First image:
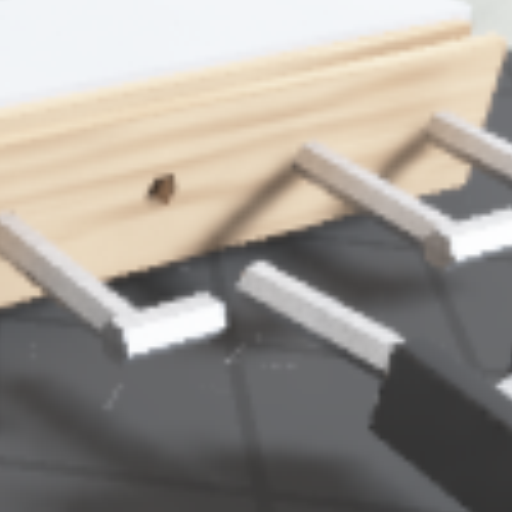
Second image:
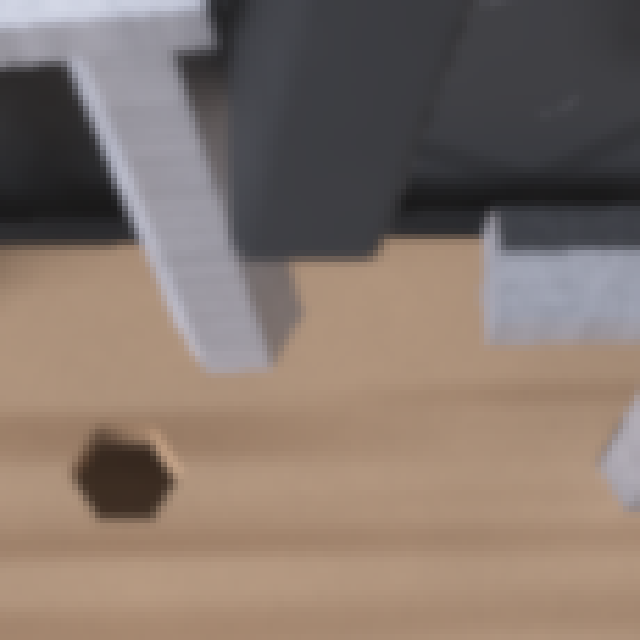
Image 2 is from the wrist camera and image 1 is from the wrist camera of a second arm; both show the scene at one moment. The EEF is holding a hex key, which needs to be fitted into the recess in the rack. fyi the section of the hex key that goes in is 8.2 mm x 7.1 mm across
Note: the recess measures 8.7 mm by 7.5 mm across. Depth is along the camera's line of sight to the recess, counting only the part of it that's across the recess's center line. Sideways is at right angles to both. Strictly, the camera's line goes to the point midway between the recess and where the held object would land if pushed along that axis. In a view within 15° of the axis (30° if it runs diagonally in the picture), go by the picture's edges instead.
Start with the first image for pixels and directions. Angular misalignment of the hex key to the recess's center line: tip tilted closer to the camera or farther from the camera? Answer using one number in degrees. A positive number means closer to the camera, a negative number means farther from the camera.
7
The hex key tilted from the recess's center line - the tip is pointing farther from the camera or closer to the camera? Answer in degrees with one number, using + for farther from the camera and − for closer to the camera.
-7
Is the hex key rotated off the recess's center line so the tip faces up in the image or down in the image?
Down
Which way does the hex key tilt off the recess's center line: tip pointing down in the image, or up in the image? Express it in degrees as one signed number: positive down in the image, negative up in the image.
5
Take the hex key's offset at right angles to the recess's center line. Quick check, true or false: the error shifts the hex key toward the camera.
True
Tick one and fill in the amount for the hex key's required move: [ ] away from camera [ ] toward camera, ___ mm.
Away from camera, 6.1 mm
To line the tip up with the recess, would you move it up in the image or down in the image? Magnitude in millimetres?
Up, 4.3 mm
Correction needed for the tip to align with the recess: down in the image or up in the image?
Up
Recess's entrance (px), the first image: x=161, y=191
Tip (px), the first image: x=248, y=279
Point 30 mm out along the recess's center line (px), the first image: x=263, y=261
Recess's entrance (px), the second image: x=125, y=472
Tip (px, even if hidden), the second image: x=239, y=320
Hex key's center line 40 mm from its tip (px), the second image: x=151, y=56
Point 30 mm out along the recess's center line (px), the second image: x=124, y=341
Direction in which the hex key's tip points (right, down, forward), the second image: [0.20, 0.15, 0.97]
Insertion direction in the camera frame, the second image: [0.05, 0.16, 0.99]
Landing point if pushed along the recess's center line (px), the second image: x=222, y=472
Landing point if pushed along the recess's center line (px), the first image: x=133, y=197
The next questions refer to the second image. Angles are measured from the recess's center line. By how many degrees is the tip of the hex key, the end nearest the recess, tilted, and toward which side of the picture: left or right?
9° to the right
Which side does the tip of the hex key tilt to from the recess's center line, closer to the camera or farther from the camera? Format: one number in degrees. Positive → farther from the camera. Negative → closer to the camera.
1
